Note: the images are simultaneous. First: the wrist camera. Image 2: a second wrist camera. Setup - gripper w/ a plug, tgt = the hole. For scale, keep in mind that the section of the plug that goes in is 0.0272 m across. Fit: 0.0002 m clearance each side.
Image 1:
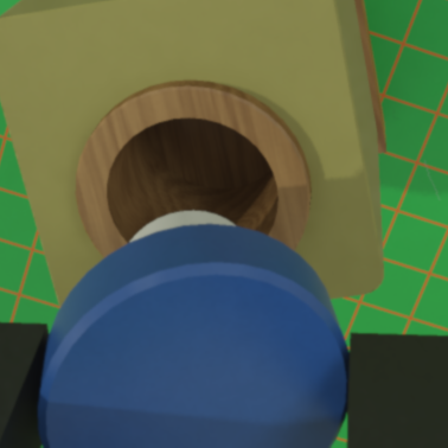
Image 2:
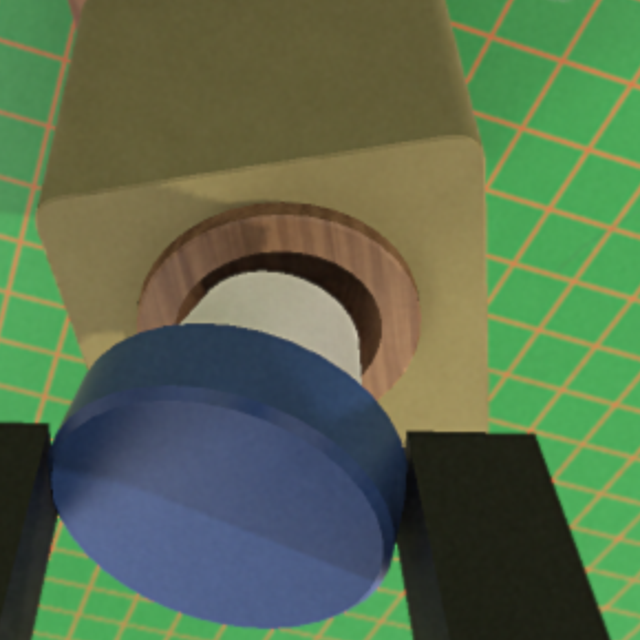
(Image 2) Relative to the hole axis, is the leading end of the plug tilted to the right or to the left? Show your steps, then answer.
Leading end at (275, 339)
30 mm back along its center line: (213, 523)
If it were straight, that would be at (279, 529)
The difference has a component of 66.8 px to the left
At about 9.51 px/mm, that's 66.8 / 9.51 = 7.0 mm
Its tail end leans asin(7.0 / 30) = 13° that way, so its leading end points to the right
So: right
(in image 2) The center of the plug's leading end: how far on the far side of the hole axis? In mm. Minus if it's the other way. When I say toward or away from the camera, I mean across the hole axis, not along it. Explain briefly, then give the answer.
Image 2: leading end at (275, 339), hole at (277, 335)
Image 1: leading end at (187, 271), hole at (192, 197)
Let g be the gap along the axis, d the offset away from image 2's camera, and s the offset to the right in image 2
s ≈ -0.2 mm
In image 2 it looks 0.4 mm out along the axis: 0.65 g + 0.76 d = 0.4
In image 1 it looks 10.6 mm out along the axis: 0.5 g - 0.8 d + 0.33 s = 10.6
Solving: g = 9.4 mm, d = -7.5 mm
So: -7.5
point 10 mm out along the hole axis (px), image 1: (180, 229)
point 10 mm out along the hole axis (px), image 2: (278, 387)
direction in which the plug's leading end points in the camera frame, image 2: [0.27, -0.72, 0.64]
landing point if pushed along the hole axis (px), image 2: (274, 291)
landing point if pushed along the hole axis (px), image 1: (197, 239)
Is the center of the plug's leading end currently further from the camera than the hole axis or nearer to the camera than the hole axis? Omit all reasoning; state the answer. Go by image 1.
further
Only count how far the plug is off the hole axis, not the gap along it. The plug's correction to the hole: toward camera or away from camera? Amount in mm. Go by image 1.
Toward camera, 6.9 mm.
